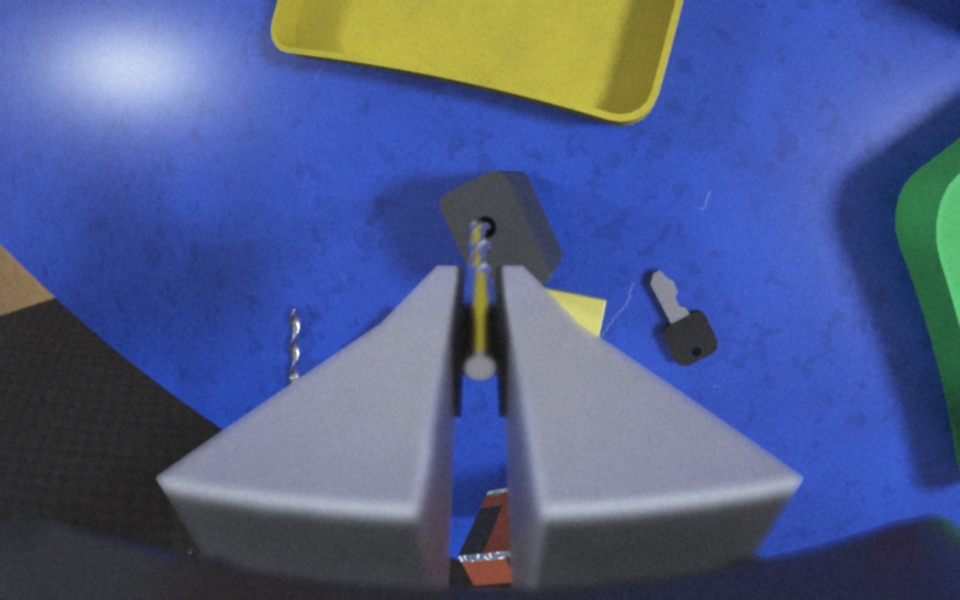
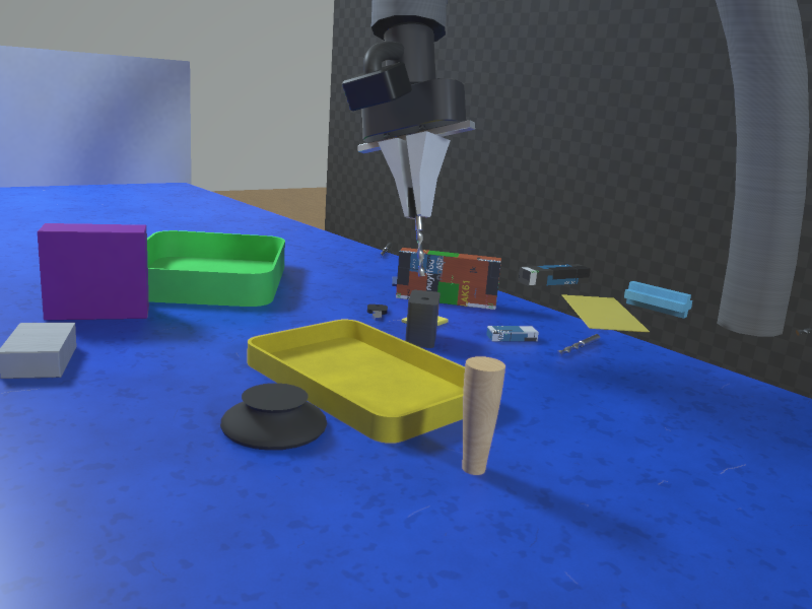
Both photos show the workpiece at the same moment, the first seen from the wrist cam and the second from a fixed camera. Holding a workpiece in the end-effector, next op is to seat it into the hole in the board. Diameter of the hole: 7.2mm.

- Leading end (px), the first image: [480, 225]

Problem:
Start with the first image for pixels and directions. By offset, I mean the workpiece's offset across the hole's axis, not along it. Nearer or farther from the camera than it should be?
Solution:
nearer
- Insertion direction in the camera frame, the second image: [-0.07, 0.96, 0.29]
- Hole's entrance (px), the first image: [485, 227]

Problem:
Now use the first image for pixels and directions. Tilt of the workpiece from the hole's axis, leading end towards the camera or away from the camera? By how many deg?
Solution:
10° away

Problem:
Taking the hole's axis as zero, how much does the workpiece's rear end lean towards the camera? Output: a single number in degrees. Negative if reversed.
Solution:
10
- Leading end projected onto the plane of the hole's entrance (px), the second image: [419, 298]
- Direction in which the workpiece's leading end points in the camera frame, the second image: [0.05, 1.00, -0.04]

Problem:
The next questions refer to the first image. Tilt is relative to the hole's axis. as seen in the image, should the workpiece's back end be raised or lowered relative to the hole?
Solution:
it should be raised.

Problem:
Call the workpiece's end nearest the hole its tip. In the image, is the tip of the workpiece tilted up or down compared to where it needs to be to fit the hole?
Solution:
up
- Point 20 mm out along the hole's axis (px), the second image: [427, 275]
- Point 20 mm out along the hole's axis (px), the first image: [466, 235]
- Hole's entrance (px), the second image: [425, 298]
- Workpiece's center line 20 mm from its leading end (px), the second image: [420, 251]
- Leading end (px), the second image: [421, 276]
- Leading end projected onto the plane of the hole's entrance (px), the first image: [496, 219]
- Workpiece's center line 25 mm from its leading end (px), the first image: [480, 260]

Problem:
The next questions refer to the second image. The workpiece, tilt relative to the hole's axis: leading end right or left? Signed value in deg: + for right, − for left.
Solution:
8

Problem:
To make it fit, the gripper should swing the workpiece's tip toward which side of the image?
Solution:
Left
